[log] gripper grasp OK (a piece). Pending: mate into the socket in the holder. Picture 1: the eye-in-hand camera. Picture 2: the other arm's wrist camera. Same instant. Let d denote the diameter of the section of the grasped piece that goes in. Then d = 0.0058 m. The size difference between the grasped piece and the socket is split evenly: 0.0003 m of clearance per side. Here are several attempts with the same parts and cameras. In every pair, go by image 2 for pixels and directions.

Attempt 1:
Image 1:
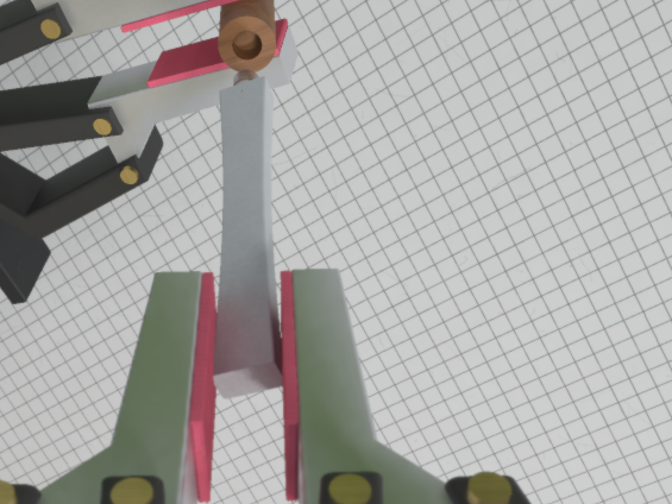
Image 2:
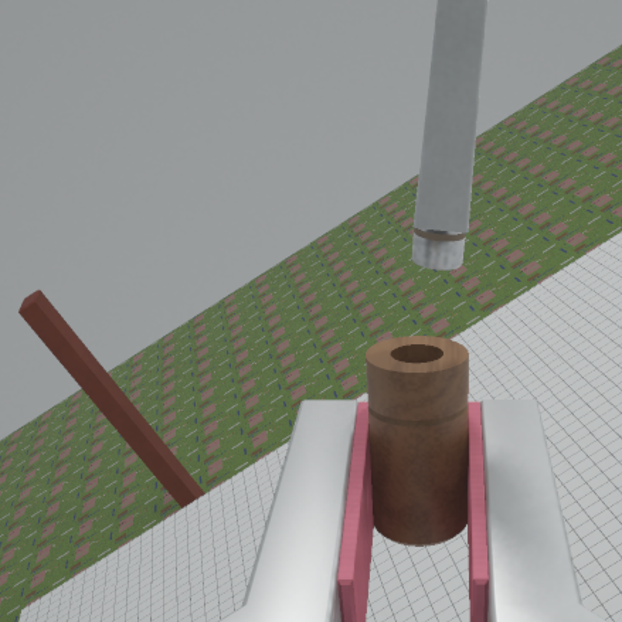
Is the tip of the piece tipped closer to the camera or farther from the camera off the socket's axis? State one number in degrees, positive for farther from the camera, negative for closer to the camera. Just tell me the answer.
2
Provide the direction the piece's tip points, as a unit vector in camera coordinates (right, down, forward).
[-0.10, 0.85, 0.51]

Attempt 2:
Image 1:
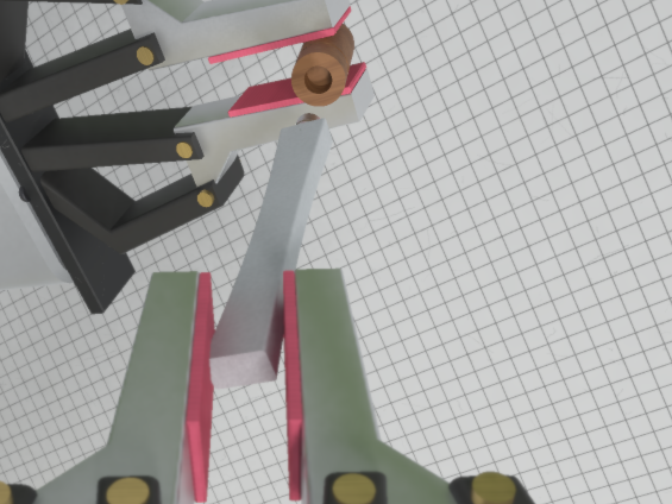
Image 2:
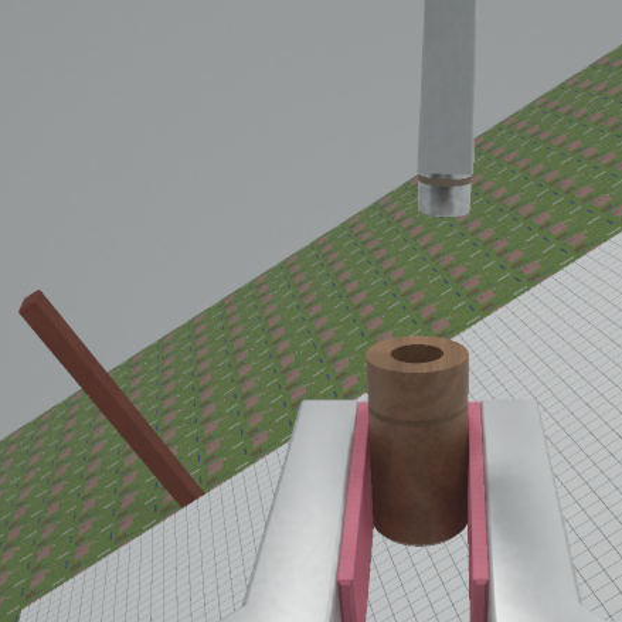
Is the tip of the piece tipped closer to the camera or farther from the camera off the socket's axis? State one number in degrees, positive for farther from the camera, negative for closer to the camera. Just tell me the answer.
1
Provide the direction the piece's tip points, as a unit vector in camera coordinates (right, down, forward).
[-0.04, 0.86, 0.50]

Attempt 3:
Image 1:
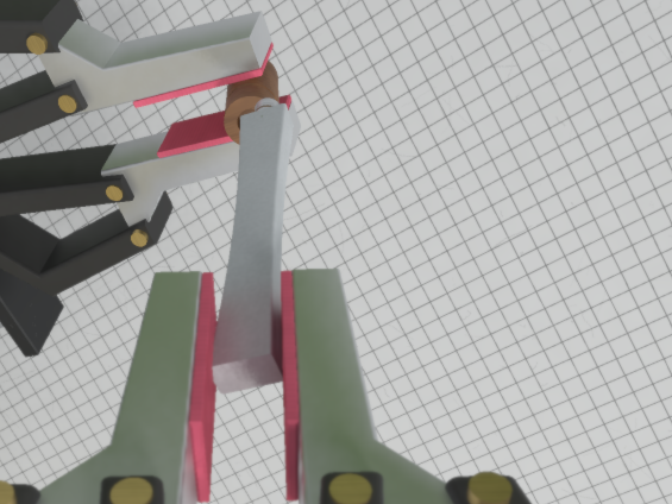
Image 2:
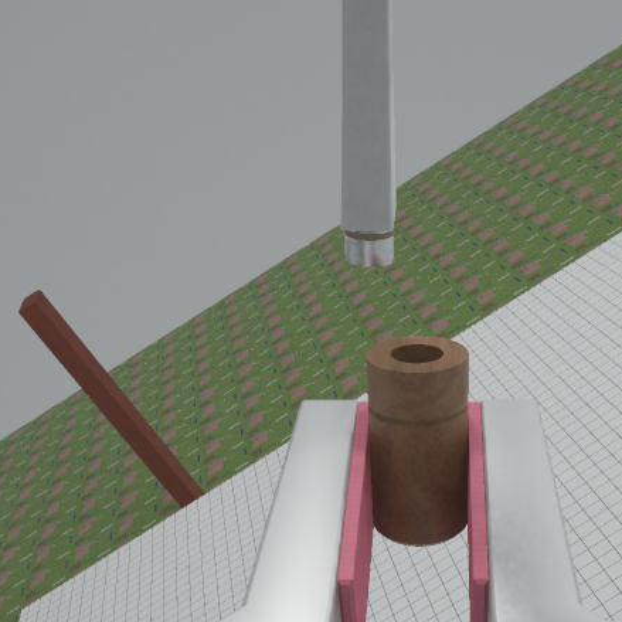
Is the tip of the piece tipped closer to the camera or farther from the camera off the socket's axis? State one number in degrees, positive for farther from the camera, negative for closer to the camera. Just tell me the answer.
3
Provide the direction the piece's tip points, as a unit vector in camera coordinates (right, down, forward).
[-0.04, 0.85, 0.53]

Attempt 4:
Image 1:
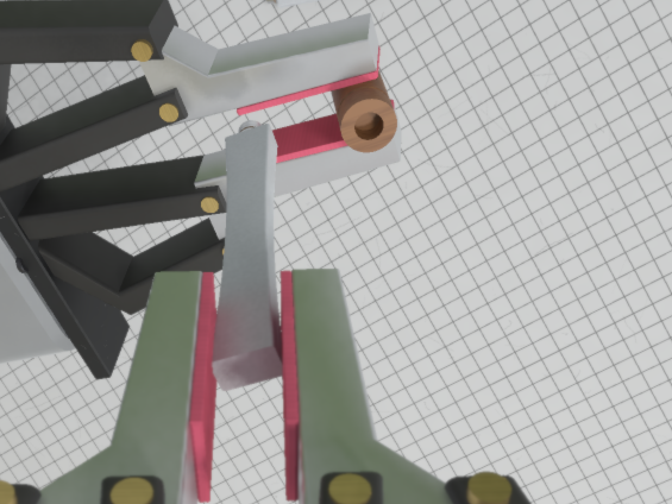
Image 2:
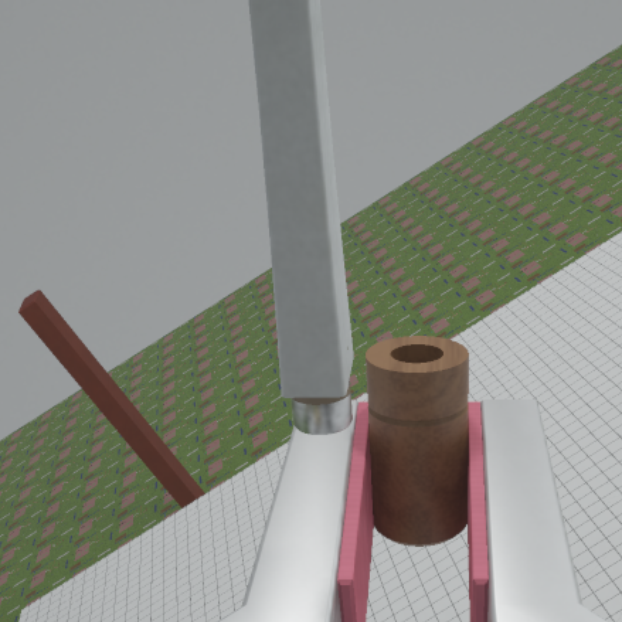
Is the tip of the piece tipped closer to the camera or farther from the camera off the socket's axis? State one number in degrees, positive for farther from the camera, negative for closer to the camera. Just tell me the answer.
2
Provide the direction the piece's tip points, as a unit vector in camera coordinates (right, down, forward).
[0.01, 0.85, 0.52]

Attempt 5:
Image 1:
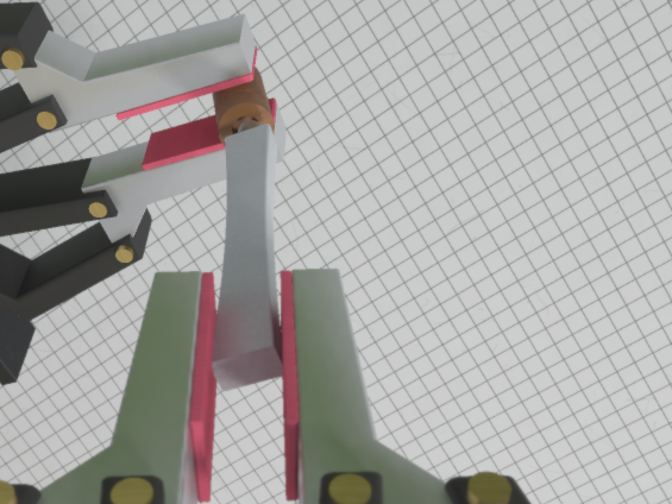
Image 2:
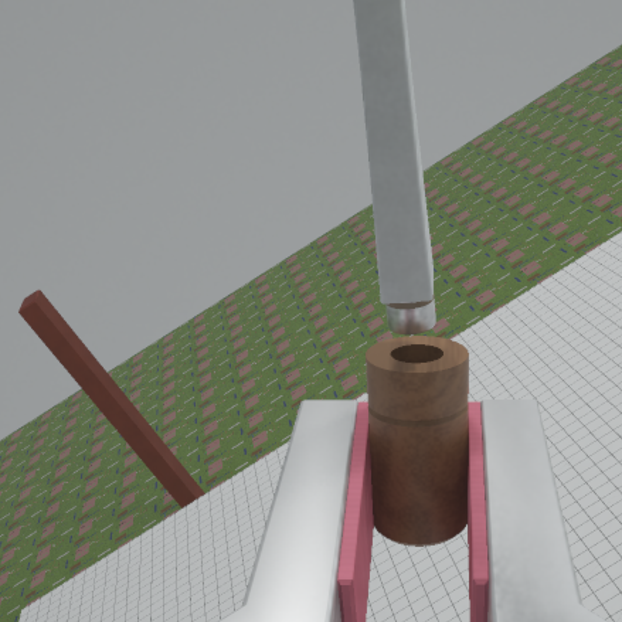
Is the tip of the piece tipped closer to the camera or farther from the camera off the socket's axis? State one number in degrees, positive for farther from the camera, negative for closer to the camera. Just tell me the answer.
5
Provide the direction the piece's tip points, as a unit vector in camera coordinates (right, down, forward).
[0.07, 0.82, 0.57]
